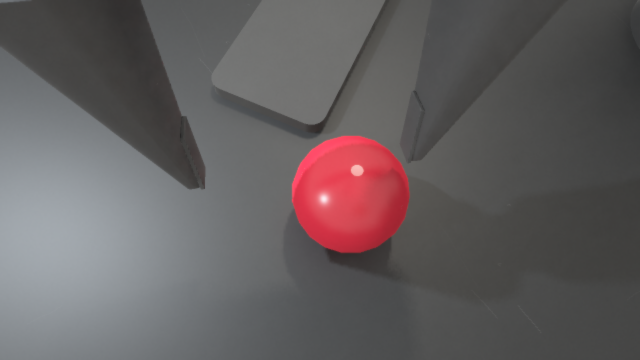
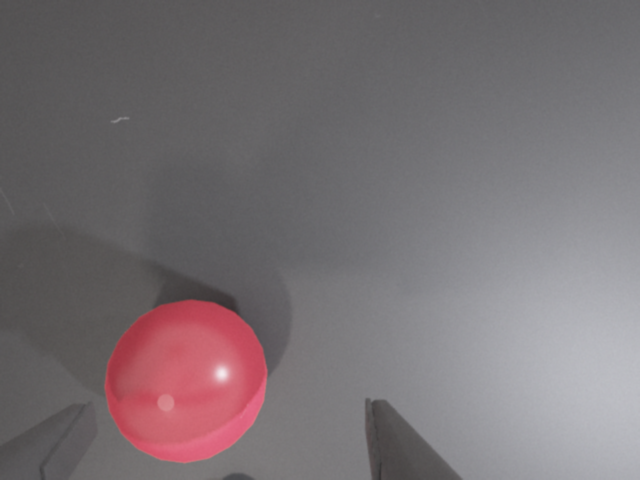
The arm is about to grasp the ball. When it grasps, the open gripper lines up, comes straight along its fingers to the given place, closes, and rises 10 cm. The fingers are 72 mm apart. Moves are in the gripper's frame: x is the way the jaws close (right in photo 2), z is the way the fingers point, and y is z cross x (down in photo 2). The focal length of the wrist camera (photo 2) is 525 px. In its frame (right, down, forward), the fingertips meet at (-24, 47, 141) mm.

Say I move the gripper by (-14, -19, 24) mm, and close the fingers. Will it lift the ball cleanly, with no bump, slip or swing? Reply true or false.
false
